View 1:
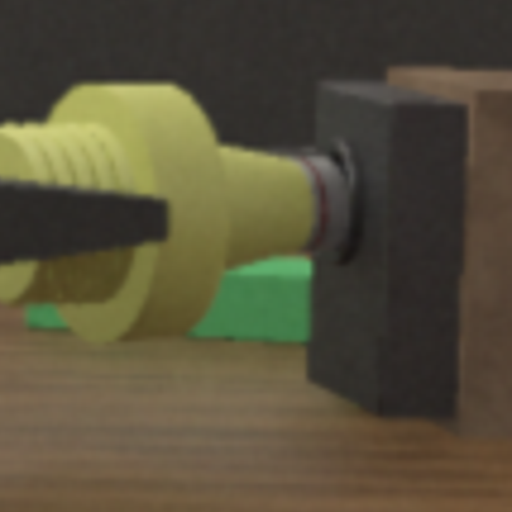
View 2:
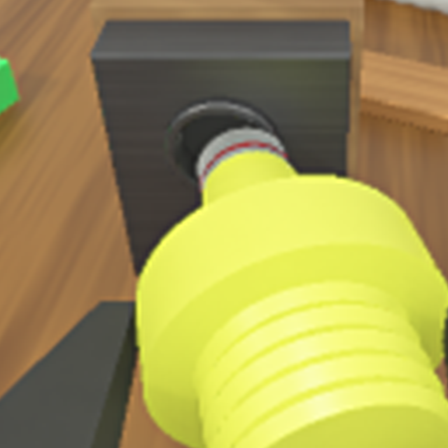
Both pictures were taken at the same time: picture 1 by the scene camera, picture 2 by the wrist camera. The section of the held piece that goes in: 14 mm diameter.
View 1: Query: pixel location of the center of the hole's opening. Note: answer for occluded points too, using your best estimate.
(333, 201)

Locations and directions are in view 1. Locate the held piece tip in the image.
(326, 205)

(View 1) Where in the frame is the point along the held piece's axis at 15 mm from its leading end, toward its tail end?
(239, 208)

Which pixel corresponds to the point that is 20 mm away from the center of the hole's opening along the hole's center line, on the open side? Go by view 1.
(203, 198)

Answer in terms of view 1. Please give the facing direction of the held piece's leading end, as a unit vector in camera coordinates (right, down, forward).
[0.91, 0.00, 0.42]

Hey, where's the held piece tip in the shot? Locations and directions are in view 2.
(241, 163)

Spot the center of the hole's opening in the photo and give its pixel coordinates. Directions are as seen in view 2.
(222, 154)

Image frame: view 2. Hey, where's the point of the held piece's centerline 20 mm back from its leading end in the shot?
(269, 249)

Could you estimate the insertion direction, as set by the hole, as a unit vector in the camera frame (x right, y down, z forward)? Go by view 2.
[0.00, -0.60, 0.80]

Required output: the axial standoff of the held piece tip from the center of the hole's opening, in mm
1.9

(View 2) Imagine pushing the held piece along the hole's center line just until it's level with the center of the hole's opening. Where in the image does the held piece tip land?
(242, 156)

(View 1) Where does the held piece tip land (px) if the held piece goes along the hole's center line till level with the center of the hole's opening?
(339, 205)

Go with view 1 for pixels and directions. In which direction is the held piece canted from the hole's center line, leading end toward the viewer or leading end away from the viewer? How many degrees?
15.4° away

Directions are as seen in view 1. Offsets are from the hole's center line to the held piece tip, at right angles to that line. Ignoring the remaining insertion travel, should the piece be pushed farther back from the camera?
Yes.

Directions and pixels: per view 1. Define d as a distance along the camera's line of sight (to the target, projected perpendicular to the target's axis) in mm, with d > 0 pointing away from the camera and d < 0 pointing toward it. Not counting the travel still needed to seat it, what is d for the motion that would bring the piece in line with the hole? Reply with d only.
3.1

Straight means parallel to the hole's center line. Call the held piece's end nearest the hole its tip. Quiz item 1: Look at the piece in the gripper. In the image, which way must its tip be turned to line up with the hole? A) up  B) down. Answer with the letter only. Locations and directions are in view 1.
B

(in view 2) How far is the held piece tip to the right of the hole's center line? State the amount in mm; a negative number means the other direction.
3.1

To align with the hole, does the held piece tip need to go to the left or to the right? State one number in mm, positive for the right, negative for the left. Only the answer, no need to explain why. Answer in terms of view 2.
-3.1
